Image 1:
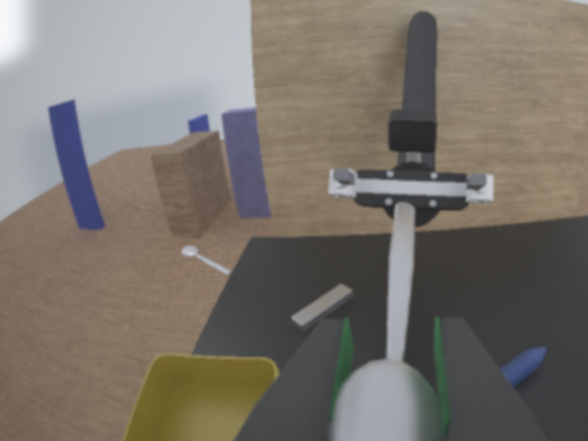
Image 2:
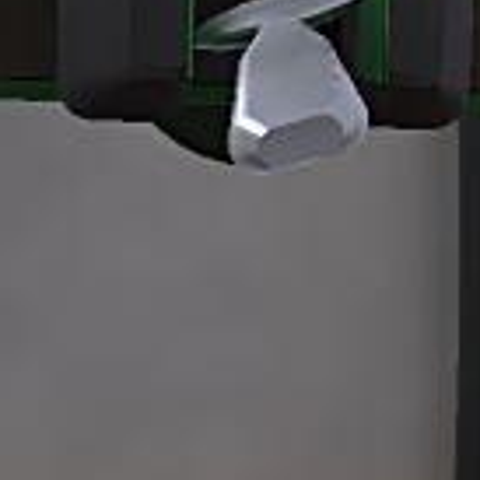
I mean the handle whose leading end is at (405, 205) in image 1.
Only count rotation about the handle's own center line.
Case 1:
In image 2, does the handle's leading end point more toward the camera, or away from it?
toward
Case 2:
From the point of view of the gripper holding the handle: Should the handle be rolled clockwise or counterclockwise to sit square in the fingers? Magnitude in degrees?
18 deg counterclockwise
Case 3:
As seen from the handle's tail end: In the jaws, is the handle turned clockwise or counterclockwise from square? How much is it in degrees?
18 deg clockwise
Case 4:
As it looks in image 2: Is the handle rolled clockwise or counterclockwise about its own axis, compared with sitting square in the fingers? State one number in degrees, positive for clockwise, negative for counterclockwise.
-18
